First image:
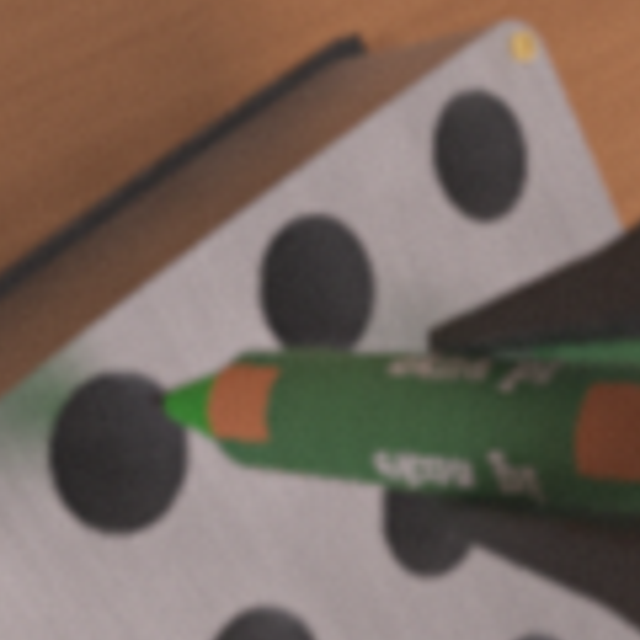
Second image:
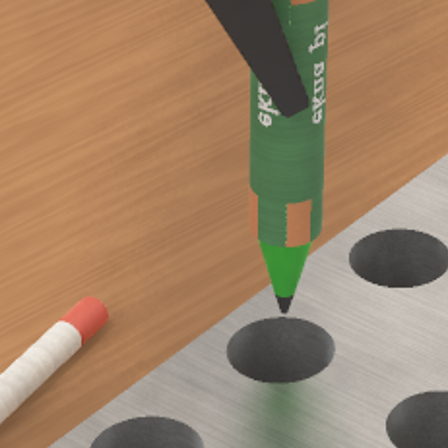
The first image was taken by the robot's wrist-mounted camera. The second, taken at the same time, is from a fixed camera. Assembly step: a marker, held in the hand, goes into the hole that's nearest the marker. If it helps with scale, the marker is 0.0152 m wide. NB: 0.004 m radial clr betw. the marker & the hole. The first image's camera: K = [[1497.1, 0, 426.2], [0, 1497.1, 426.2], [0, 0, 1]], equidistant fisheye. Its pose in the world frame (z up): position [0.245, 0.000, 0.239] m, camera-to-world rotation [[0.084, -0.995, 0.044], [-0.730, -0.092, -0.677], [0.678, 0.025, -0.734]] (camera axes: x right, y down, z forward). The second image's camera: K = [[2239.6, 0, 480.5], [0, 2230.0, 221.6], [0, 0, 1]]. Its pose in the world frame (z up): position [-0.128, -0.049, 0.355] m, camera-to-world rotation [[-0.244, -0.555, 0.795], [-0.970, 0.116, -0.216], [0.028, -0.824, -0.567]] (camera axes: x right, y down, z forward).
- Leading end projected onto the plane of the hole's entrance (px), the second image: (284, 327)
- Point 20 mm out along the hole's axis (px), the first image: (201, 459)
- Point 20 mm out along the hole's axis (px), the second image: (278, 273)
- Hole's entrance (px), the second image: (280, 349)
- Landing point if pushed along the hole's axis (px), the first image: (139, 400)

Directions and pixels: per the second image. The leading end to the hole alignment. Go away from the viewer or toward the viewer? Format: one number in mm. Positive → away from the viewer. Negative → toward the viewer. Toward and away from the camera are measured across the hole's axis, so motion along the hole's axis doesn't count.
-8

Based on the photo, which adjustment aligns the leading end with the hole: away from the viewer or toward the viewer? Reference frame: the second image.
Toward

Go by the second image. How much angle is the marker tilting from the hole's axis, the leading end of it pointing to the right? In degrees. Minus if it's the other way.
-2

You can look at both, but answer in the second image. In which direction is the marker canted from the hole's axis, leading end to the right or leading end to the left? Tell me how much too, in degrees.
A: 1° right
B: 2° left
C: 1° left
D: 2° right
B
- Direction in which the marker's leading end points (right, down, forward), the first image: [-0.70, -0.06, 0.71]
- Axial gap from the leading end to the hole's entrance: 4 mm
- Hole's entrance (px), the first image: (121, 453)
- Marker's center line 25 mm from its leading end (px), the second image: (285, 218)
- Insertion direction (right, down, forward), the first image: [-0.68, -0.02, 0.73]
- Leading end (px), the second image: (284, 311)
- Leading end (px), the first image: (155, 400)

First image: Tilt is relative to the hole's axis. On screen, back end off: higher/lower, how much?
Lower, 2°

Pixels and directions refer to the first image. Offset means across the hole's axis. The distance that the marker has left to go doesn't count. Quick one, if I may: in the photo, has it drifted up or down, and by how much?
Up, 7 mm

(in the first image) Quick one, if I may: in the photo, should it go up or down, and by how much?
Down, 7 mm

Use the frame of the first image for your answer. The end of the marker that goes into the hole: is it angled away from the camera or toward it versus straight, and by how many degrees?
Toward the camera, 2°
